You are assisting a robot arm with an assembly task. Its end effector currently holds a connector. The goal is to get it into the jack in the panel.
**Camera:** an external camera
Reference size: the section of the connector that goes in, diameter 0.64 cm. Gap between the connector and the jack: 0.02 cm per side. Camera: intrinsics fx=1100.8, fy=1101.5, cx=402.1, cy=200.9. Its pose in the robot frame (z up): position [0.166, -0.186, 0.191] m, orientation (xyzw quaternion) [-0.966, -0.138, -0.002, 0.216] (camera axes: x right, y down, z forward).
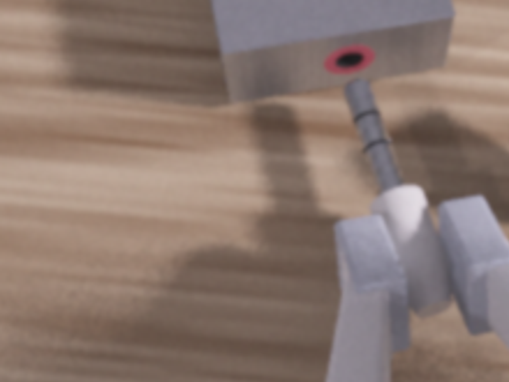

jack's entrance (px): (349, 60)
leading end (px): (355, 84)
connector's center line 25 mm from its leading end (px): (388, 180)
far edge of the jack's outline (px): (351, 67)
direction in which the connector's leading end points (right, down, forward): [-0.30, -0.86, 0.41]
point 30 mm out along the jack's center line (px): (378, 178)
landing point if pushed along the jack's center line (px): (349, 61)
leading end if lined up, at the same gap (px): (355, 83)
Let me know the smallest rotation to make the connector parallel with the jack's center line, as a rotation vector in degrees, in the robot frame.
[2, 1, -4]
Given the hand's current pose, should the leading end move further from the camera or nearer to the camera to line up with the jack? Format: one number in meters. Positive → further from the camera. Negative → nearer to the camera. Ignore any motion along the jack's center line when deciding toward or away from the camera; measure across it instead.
-0.001
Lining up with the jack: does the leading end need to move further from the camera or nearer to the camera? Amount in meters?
0.001 m nearer
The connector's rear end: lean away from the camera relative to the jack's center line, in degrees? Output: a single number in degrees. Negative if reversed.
-1
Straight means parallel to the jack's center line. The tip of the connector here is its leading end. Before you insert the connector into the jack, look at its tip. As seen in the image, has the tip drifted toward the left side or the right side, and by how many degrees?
The left side, 5 degrees
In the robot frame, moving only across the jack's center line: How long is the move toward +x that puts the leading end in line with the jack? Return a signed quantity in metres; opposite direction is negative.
0.000
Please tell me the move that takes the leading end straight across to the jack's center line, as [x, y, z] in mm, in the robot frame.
[0.0, 0.0, 0.6]
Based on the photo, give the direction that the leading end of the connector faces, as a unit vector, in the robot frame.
[-0.54, 0.84, -0.03]
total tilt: 5°
